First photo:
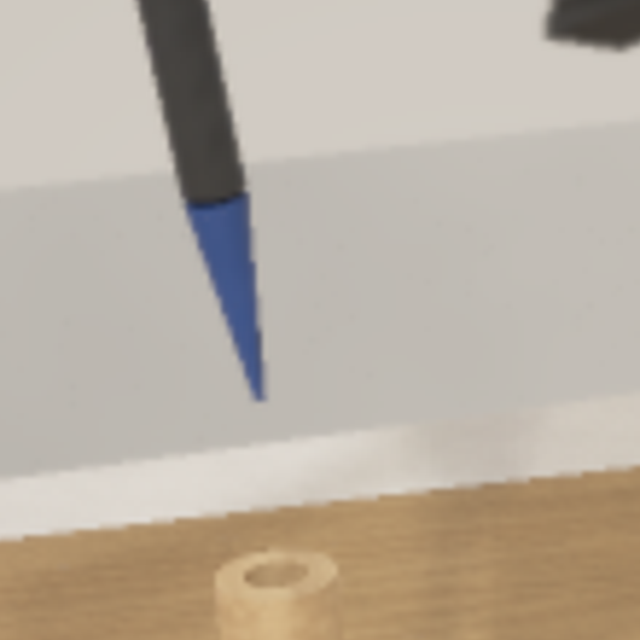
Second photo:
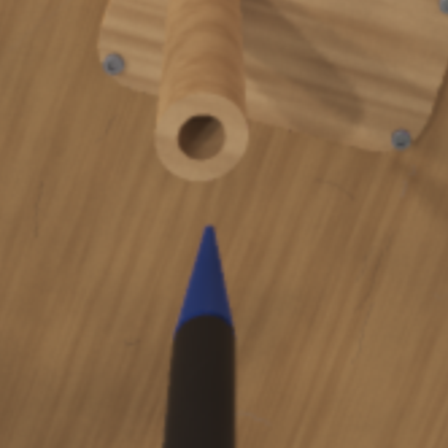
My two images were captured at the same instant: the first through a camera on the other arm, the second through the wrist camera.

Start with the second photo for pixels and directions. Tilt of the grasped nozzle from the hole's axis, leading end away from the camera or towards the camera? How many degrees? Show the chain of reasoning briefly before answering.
If it were straight, the grasped nozzle would be seen about 35° from end-on
It's seen about 28° from end-on
Its rear end leans 35 - 28 = 7° towards the camera, so its leading end points away from the camera
So: 7 degrees away

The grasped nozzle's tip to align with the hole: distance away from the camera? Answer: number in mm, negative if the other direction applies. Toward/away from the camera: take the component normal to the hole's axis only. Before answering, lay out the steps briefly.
The second photo: leading end at (209, 230), hole at (201, 137)
The first photo: leading end at (260, 398), hole at (276, 574)
Let g be the gap along the axis, d the offset away from the second photo's camera, and s the offset to the right in the second photo
s ≈ 1.4 mm
In the second photo it looks 13.1 mm out along the axis: 0.51 g + 0.86 d - 0.01 s = 13.1
In the first photo it looks 22.8 mm out along the axis: 0.91 g + 0.14 d + 0.38 s = 22.8
Solving: g = 24.3 mm, d = 0.8 mm
So: -0.8

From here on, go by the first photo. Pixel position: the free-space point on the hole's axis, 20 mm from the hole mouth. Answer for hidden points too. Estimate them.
(261, 433)

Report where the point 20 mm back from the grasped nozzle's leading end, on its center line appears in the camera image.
(227, 252)

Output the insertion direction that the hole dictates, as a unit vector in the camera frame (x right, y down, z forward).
[0.05, 0.91, 0.42]

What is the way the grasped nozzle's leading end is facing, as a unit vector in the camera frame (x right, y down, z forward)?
[0.15, 0.86, 0.48]

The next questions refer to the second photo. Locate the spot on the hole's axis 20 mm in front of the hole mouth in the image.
(200, 208)

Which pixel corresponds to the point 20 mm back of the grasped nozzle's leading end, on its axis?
(205, 308)

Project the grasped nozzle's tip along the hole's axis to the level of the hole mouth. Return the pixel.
(209, 141)

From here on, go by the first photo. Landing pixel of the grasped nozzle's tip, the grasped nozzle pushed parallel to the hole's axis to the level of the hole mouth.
(278, 569)

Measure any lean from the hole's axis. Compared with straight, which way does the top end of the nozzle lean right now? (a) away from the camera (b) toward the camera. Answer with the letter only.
b

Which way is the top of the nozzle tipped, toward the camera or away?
toward
